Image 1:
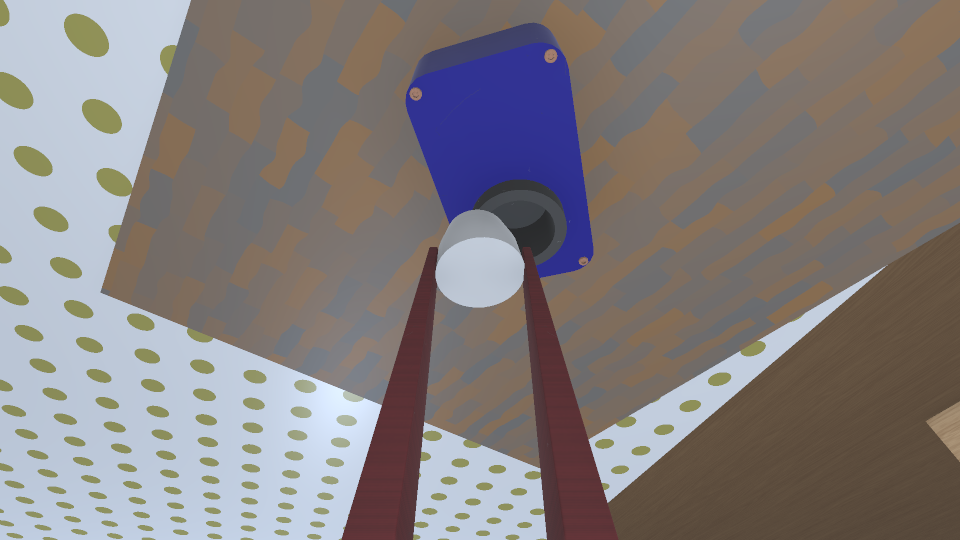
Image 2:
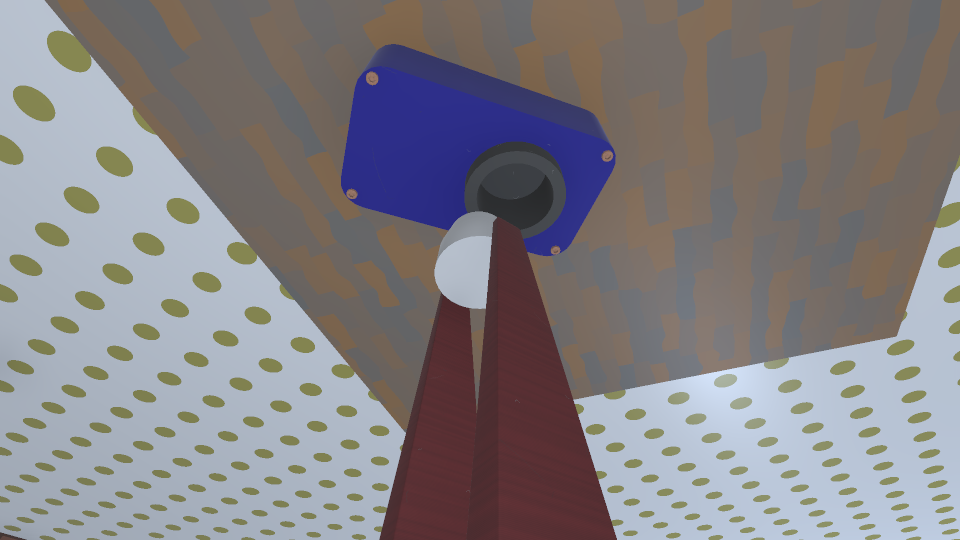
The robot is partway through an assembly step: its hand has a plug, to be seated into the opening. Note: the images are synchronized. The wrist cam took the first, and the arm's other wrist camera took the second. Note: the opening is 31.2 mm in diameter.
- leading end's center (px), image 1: (476, 234)
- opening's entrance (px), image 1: (518, 232)
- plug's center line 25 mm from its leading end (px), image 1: (480, 273)
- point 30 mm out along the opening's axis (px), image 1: (523, 277)
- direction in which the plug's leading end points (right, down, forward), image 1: [-0.07, -0.62, 0.78]
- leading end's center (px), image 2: (478, 237)
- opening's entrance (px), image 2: (515, 198)
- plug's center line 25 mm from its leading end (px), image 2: (479, 273)
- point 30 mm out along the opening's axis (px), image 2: (520, 242)
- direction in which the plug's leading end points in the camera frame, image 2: [-0.02, -0.58, 0.81]
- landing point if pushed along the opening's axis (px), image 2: (478, 223)
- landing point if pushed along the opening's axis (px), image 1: (476, 220)
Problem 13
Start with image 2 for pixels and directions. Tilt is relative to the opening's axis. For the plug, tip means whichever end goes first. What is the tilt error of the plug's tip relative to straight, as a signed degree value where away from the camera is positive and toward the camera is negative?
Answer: +4°
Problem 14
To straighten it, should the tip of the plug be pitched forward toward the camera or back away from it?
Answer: The tip should be pitched forward toward the camera.
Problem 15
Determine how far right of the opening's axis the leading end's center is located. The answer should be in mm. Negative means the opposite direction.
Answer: -15.6
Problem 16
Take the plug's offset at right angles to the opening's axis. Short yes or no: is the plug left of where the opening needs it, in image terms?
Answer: Yes
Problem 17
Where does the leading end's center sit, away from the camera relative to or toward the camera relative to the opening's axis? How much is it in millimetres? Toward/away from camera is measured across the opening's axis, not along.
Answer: away, 10.8 mm
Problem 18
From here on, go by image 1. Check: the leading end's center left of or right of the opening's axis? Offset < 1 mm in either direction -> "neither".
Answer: left
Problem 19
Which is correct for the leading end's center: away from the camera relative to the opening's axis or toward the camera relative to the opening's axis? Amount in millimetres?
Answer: toward, 7.1 mm
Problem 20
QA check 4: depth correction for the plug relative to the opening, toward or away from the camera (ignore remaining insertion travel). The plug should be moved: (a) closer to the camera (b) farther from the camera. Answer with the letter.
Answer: b
